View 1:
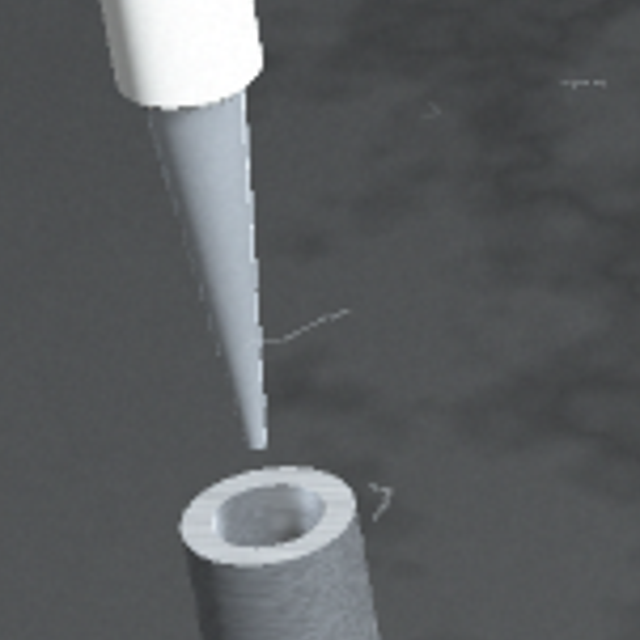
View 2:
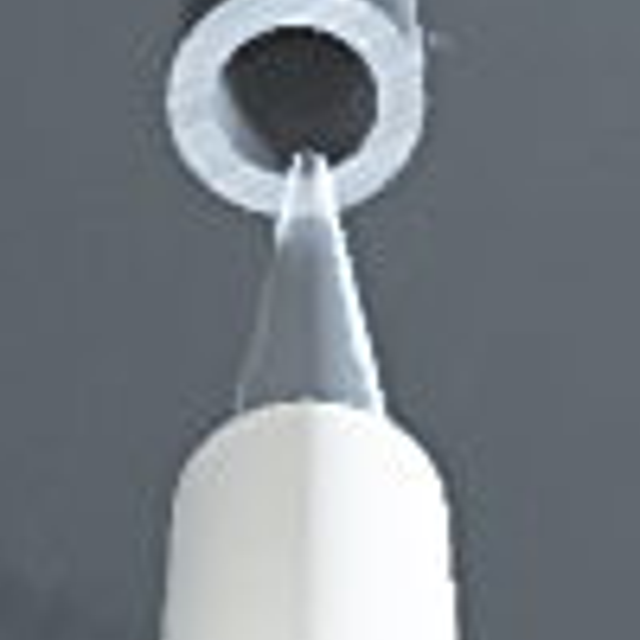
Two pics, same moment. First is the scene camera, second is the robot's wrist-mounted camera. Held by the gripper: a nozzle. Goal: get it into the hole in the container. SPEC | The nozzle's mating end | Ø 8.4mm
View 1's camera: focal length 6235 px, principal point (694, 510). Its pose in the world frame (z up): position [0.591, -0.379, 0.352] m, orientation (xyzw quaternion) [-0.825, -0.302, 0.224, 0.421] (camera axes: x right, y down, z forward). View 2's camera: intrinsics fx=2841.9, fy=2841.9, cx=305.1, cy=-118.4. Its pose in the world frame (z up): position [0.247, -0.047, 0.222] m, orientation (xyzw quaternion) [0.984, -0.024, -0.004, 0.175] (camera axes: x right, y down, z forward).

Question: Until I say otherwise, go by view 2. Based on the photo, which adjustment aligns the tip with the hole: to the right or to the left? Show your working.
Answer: Tip at (309, 164), hole at (295, 101)
Gap along the axis ≈ 7.5 mm
Pushed straight in, it lands at (309, 106)
Its miss has a component of 13.2 px to the right
Scale that way ≈ 17.53 px/mm
Offset = 13.2 / 17.53 = 0.8 mm
Final answer: Left
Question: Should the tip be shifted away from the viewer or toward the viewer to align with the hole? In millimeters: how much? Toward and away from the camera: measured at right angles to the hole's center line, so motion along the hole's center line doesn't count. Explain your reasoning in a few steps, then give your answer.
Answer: View 2: tip at (309, 164), hole at (295, 101)
View 1: tip at (256, 444), hole at (268, 515)
Let g be the gap along the axis, d the offset away from view 2's camera, and s the offset to the right in view 2
s ≈ 0.8 mm
In view 2 it looks 3.4 mm out along the axis: 0.42 g + 0.91 d - 0.01 s = 3.4
In view 1 it looks 5.9 mm out along the axis: 0.84 g - 0.3 d - 0.44 s = 5.9
Solving: g = 7.5 mm, d = 0.3 mm
Final answer: Toward, 0.3 mm
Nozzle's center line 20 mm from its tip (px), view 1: (219, 235)
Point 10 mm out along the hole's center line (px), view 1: (249, 414)
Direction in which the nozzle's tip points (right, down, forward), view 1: [0.11, 0.83, 0.54]
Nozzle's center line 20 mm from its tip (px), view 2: (308, 345)
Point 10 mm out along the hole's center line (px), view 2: (295, 179)
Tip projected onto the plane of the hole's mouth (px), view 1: (270, 520)
